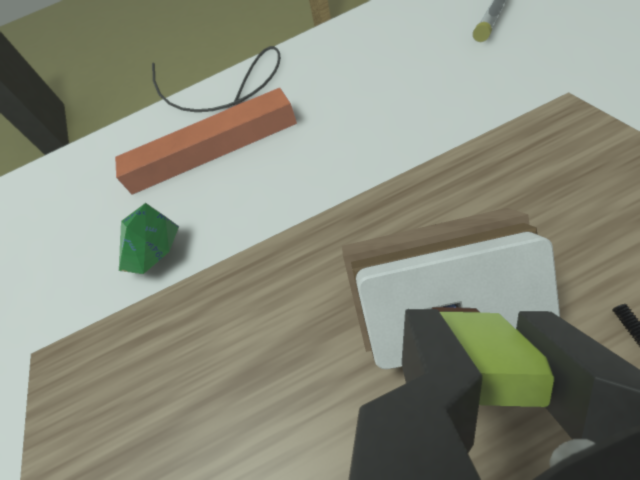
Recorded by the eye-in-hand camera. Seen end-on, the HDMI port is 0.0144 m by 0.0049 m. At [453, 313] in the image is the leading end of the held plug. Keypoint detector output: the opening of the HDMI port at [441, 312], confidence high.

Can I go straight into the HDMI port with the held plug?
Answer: No. Turn the held plug 14° anticlockwise, as seen from its back end. Move the held plug 2.1 mm to the right and 7.6 mm toward the bottom of the picture. Then push it straight in.
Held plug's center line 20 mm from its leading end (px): [477, 345]
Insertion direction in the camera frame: [0.03, -0.23, 0.97]
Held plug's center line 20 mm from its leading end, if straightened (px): [477, 345]
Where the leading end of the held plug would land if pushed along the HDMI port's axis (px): [437, 293]
